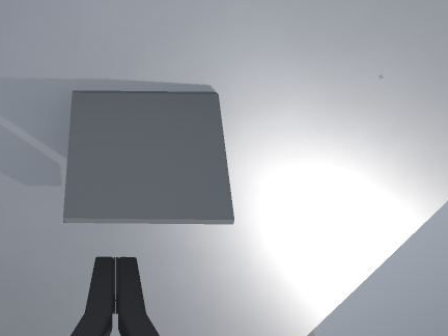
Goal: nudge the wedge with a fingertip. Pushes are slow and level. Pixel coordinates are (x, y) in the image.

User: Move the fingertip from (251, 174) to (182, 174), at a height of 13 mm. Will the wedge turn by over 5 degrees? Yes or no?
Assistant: Yes
